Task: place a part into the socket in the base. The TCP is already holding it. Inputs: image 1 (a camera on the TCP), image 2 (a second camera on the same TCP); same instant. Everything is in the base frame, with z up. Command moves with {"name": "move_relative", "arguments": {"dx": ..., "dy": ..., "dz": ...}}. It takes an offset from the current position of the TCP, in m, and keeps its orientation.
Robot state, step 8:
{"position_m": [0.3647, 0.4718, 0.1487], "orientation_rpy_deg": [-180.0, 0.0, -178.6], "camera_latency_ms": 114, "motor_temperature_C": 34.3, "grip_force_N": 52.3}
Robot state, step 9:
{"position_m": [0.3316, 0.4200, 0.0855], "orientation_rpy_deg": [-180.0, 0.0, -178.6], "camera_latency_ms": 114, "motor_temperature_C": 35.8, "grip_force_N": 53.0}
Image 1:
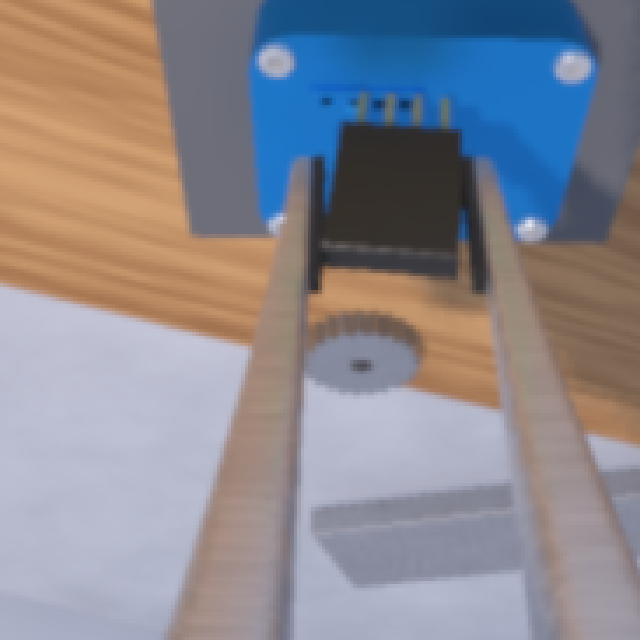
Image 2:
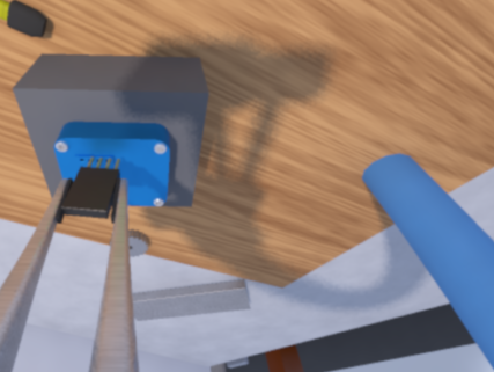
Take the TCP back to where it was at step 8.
{"name": "move_relative", "arguments": {"dx": 0.0331, "dy": 0.0518, "dz": 0.0632}}
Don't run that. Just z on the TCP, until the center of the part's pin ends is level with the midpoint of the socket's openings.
{"name": "move_relative", "arguments": {"dx": 0.0000, "dy": 0.0000, "dz": -0.0019}}
